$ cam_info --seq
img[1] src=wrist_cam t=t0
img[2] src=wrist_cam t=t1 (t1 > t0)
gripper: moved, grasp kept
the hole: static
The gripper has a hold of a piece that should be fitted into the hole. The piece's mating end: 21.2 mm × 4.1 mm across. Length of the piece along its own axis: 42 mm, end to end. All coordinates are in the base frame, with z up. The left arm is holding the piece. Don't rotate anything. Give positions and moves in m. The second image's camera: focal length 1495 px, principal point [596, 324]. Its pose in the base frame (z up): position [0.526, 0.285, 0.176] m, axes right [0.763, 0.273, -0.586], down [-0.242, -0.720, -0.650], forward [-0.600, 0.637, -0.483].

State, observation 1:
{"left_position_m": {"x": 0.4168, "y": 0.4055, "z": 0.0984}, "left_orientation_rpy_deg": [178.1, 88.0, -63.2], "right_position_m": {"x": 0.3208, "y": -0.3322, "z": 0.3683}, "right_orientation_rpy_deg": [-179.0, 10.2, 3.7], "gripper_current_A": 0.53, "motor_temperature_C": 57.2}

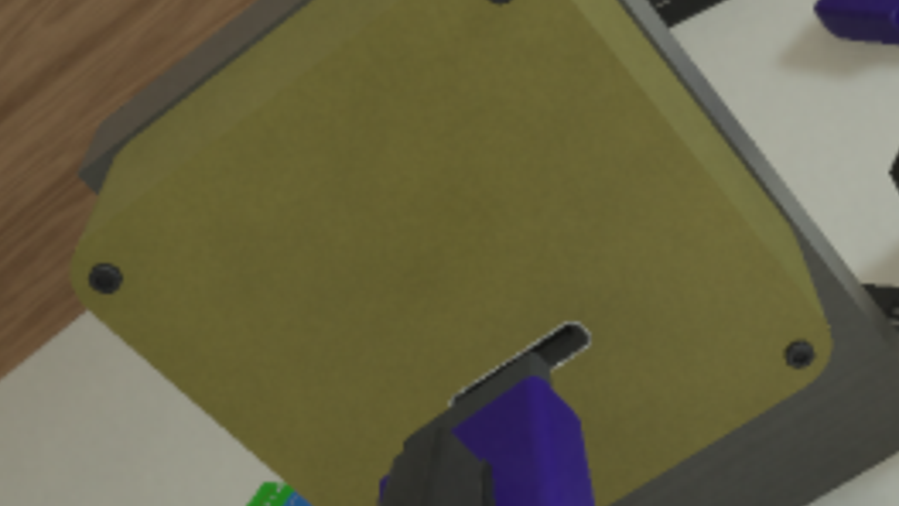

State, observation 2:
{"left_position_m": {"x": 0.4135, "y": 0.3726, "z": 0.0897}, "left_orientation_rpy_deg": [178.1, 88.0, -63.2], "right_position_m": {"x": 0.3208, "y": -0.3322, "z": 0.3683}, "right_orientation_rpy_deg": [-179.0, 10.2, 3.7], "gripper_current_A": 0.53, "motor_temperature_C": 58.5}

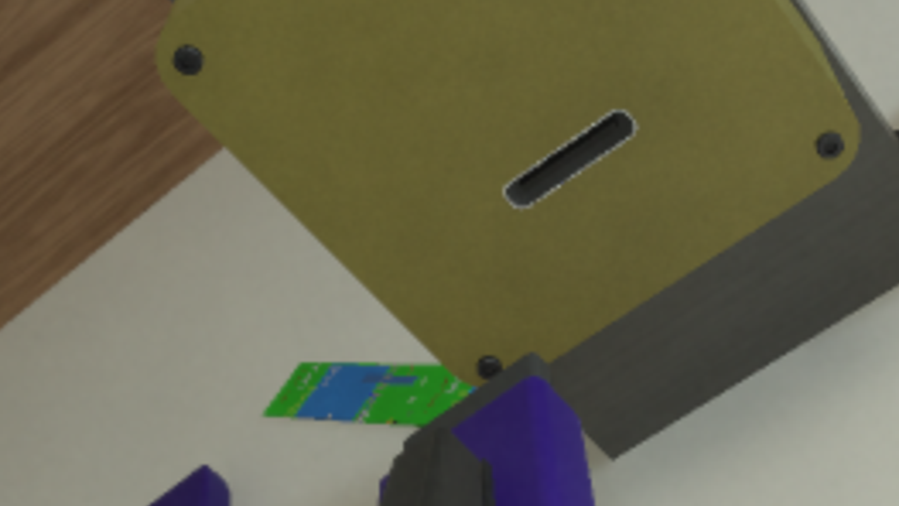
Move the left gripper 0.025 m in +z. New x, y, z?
{"x": 0.4135, "y": 0.3726, "z": 0.1147}
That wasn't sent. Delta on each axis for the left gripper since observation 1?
{"x": -0.0033, "y": -0.0329, "z": -0.0087}
